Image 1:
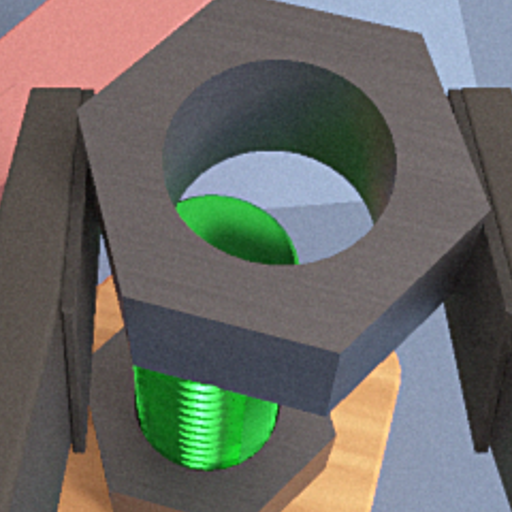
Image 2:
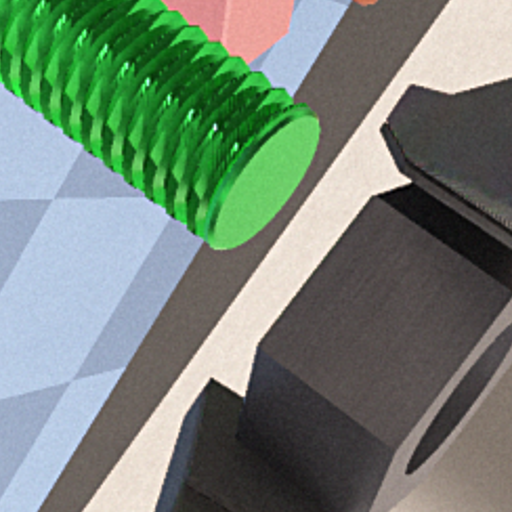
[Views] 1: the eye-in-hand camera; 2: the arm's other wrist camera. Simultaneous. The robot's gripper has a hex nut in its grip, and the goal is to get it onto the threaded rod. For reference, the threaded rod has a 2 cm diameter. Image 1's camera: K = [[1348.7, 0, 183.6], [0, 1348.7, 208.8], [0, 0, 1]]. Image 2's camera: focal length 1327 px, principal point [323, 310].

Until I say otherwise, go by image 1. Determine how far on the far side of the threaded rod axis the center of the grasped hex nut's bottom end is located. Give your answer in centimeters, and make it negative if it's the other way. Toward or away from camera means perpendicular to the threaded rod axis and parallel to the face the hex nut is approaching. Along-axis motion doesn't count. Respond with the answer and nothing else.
-0.33

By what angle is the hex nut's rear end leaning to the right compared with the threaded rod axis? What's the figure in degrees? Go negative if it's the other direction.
-1

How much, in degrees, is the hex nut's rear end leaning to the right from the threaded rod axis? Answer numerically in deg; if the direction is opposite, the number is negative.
-1
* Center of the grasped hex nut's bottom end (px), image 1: [271, 241]
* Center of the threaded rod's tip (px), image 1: [213, 269]
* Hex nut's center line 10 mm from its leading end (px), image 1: [275, 195]
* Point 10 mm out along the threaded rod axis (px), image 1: [215, 230]
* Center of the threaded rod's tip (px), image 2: [268, 183]
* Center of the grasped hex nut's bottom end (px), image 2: [337, 304]
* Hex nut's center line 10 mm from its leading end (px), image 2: [411, 358]
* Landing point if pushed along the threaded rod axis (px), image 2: [229, 221]
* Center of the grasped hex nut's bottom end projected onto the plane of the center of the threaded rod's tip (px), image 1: [263, 302]

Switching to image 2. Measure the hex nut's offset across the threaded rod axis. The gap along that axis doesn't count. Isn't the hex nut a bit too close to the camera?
Yes

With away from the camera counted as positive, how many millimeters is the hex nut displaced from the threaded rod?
-2.9 mm
